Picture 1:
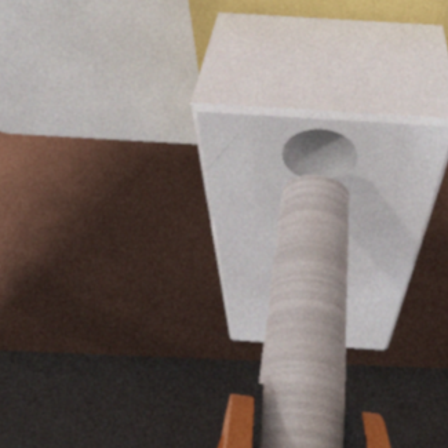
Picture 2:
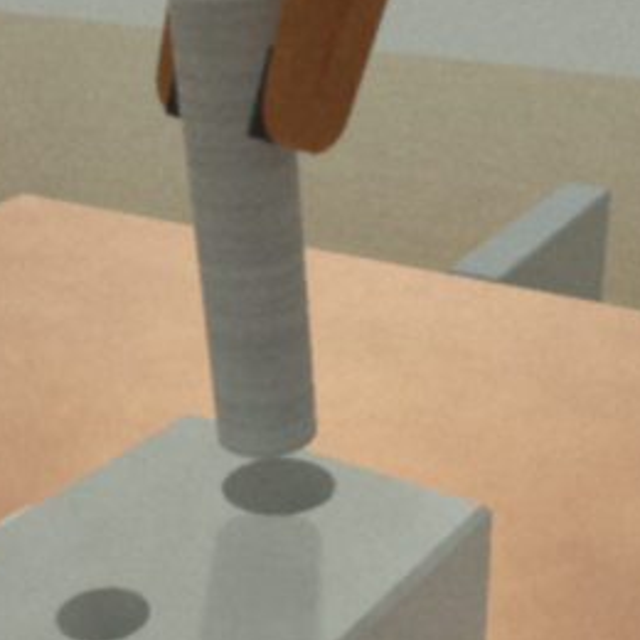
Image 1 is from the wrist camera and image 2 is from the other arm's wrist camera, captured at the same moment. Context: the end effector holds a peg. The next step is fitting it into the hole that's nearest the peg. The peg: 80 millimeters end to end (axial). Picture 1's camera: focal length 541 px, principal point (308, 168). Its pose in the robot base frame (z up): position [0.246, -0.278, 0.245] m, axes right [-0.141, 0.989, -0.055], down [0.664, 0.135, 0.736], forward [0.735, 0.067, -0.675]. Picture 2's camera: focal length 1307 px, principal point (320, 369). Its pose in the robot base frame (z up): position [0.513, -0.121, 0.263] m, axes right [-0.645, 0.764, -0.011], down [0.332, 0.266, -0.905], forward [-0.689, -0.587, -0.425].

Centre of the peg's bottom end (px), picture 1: (315, 195)
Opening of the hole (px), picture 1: (319, 156)
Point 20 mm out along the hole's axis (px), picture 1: (316, 212)
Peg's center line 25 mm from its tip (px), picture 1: (309, 279)
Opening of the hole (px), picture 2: (279, 485)
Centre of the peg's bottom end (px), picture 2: (267, 432)
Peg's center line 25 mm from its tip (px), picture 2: (256, 308)
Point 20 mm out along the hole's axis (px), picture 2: (276, 389)
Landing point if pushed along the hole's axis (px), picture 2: (269, 490)
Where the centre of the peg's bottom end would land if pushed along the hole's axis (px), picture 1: (317, 162)

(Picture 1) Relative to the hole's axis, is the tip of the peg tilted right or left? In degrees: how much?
1° right

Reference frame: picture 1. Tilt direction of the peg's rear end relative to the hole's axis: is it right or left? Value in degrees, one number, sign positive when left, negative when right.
1

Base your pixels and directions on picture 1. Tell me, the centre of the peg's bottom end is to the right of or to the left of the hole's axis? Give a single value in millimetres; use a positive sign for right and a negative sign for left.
-0.5

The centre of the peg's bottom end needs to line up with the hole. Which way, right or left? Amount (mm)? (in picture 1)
0.5 mm right

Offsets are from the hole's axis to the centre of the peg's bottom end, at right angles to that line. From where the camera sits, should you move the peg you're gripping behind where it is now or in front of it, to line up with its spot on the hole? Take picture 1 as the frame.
In front

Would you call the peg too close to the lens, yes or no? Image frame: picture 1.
No

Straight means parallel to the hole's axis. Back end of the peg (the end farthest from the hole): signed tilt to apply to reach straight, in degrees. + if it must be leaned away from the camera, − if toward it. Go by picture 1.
-4°

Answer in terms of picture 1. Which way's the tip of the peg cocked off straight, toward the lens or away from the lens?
Toward

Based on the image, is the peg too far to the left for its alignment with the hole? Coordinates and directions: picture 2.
Yes

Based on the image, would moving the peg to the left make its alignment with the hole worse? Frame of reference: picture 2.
Yes
